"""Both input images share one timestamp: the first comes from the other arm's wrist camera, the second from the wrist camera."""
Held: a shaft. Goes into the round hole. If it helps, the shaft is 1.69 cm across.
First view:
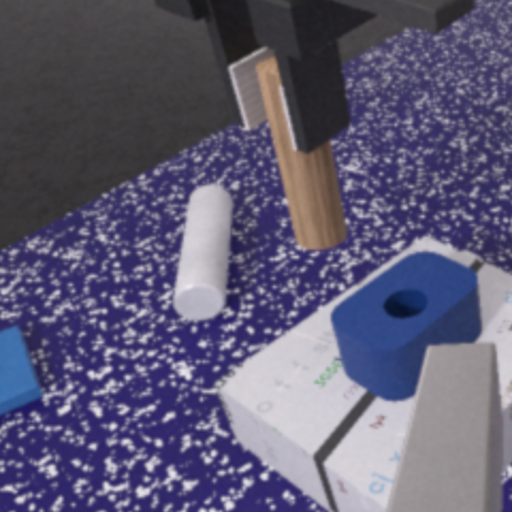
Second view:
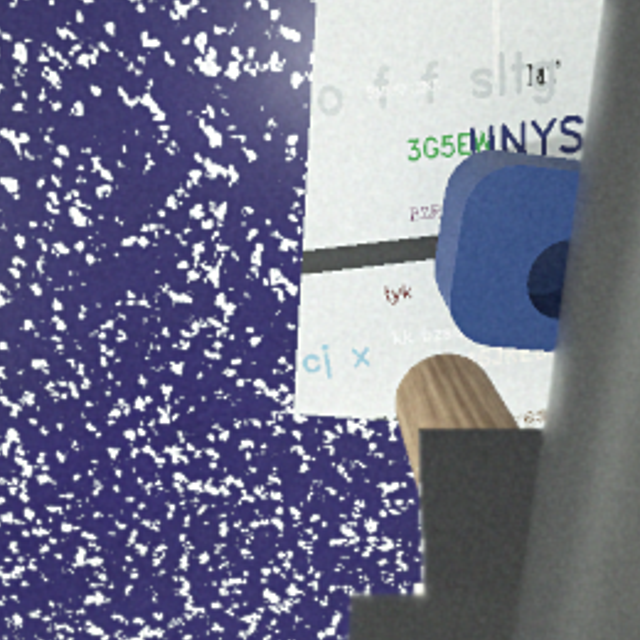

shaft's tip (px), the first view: (321, 235)
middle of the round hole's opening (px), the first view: (405, 303)
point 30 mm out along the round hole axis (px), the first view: (396, 248)
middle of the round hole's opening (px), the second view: (566, 280)
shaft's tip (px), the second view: (444, 401)
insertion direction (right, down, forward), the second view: [-0.08, -0.50, 0.86]
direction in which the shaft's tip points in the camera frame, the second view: [-0.12, -0.50, 0.86]
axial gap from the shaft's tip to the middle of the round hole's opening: 61.8 mm
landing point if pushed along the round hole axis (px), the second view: (409, 299)
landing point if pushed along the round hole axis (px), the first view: (353, 362)
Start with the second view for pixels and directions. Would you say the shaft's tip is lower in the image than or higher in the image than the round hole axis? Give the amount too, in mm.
lower, 3.6 mm
